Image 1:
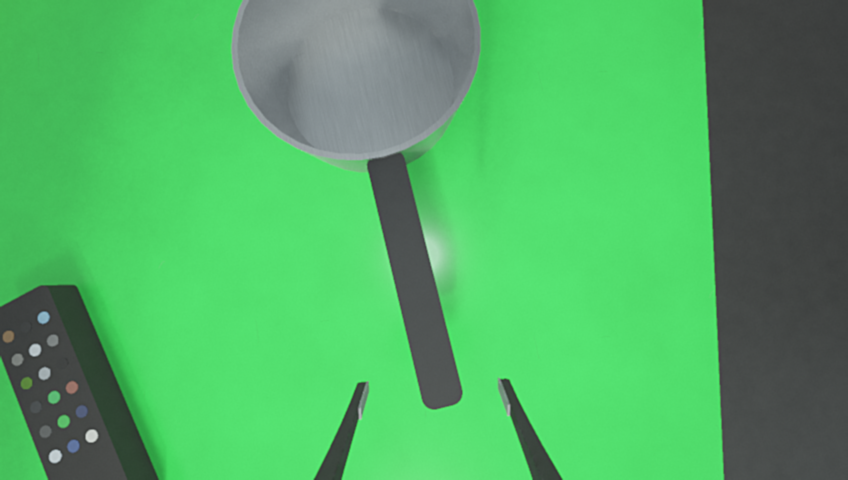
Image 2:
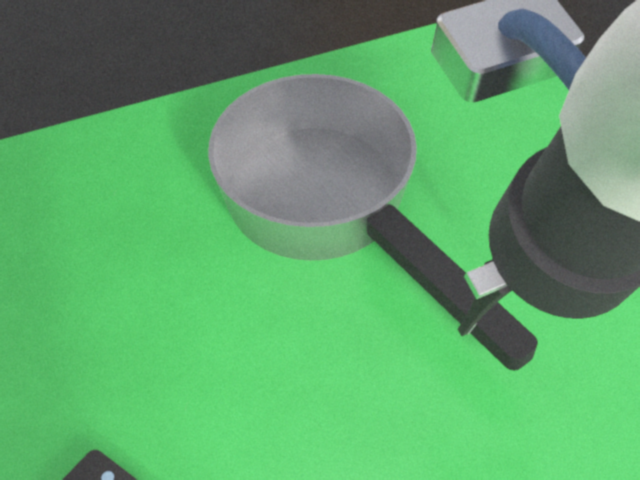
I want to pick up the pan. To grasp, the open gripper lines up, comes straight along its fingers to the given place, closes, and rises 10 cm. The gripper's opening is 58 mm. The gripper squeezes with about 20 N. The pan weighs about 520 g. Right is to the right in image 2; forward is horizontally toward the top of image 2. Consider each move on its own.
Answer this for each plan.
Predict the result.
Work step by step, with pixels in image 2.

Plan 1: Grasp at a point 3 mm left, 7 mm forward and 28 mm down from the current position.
Open fingertips: (454, 345) and (535, 310)
Their height above the table: 39 mm
Way in: clear.
The fingers overlap it by 7 mm from their tips.
Width at the pads: 23 mm
Once gripped, the pads press on it about 10° from head-on.
Weight: about 520 g
Center of mass: (322, 183)
That's more twist than the pads can resist.
Answer: It swings in the fingers, since they grip too far from its center of mass.

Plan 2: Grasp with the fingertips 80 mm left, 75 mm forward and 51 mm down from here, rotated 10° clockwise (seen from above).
Open fingertips: (323, 270) and (405, 250)
Their height above the table: 15 mm
Way in: a finger hits the pan at (414, 235).
Answer: A finger hits the pan on the way in.
